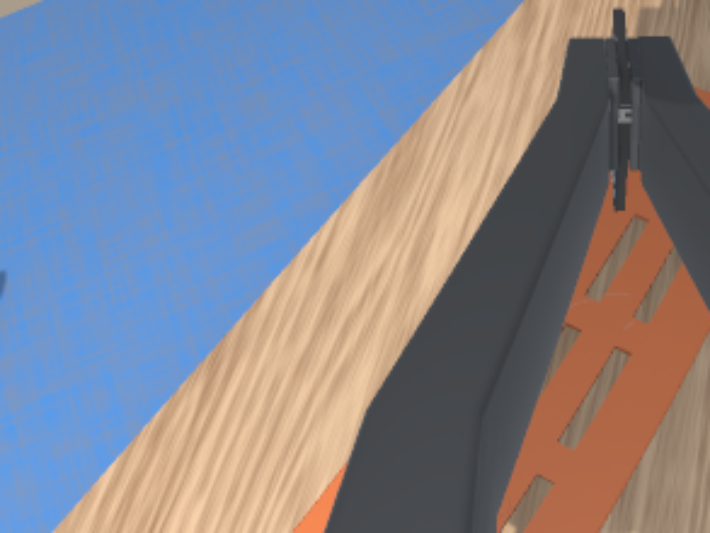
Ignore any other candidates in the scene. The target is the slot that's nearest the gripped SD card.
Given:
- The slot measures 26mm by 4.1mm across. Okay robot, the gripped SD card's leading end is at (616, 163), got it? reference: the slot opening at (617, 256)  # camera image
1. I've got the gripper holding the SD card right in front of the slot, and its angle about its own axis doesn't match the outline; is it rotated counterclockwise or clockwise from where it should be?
It's rotated 30° counterclockwise from where it should be.

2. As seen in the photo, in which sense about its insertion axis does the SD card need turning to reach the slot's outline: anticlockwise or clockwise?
clockwise

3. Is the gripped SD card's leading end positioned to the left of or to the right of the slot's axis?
Left

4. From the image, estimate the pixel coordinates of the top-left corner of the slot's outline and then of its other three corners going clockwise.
(634, 213), (649, 219), (599, 302), (583, 294)

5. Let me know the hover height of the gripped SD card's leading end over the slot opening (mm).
35

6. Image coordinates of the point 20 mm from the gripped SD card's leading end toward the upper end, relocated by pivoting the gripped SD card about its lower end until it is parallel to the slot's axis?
(619, 98)

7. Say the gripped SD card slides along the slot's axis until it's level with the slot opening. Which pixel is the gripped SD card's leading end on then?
(612, 251)
